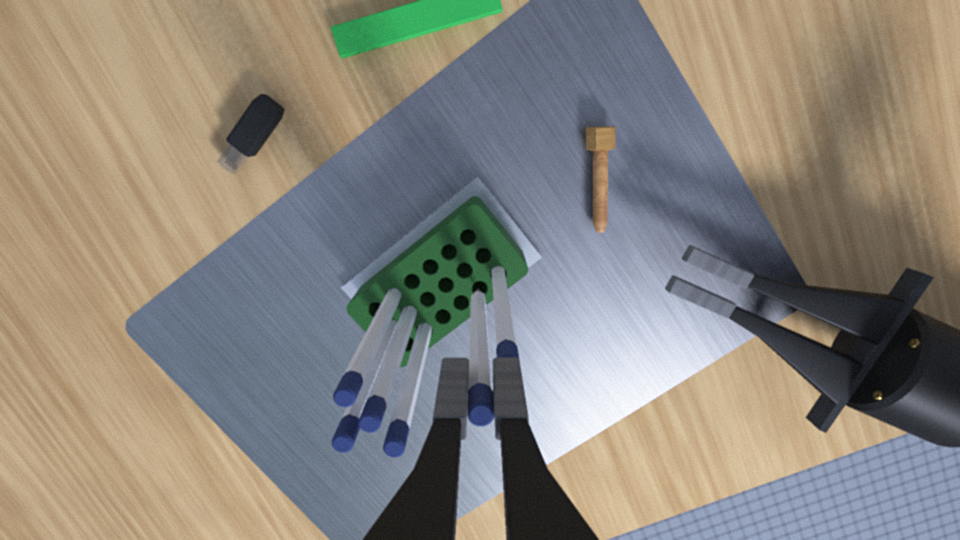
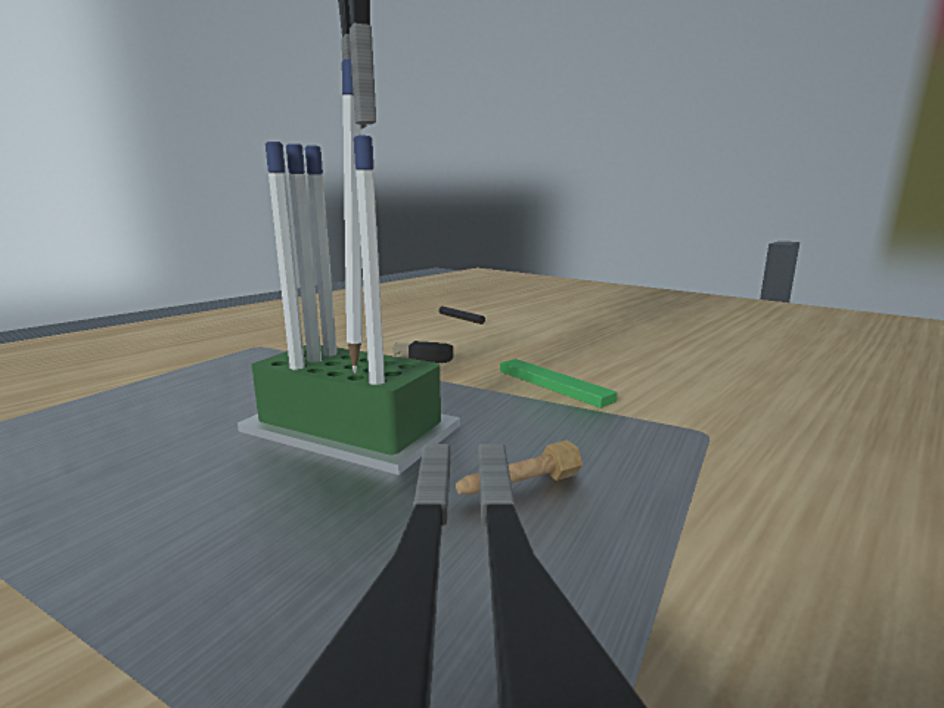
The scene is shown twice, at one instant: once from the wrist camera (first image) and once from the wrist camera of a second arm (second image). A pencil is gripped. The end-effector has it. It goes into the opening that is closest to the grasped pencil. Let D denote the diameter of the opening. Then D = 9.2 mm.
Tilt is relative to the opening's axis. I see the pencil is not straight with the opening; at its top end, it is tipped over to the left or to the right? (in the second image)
It is tipped to the right.

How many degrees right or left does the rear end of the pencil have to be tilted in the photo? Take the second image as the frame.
3.3° left.
